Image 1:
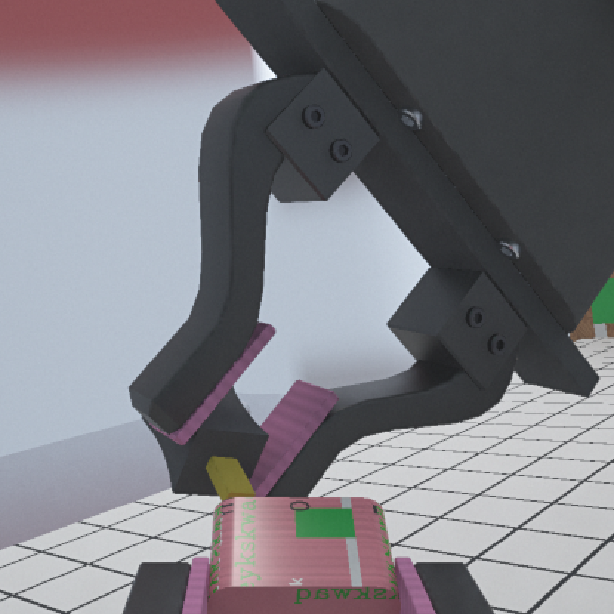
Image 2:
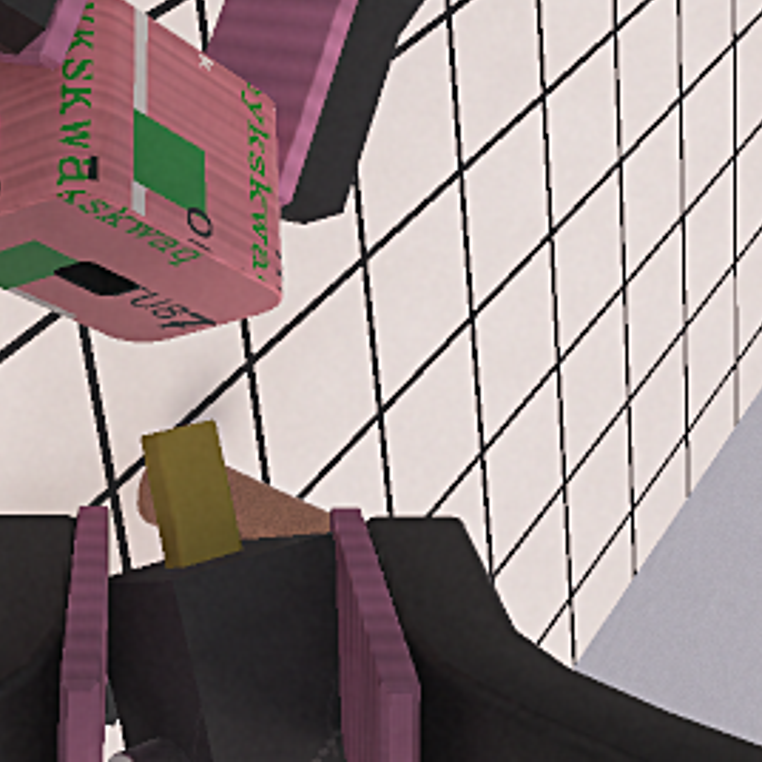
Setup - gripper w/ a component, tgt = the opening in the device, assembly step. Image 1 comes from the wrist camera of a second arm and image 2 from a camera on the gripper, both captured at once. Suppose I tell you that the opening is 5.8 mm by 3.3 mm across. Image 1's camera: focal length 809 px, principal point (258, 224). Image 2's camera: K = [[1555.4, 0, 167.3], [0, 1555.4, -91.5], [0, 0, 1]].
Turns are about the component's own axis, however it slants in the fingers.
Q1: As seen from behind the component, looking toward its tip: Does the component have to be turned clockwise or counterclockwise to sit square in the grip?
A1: counterclockwise
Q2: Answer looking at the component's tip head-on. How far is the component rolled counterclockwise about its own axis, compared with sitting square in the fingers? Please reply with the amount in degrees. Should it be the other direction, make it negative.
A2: +30.3
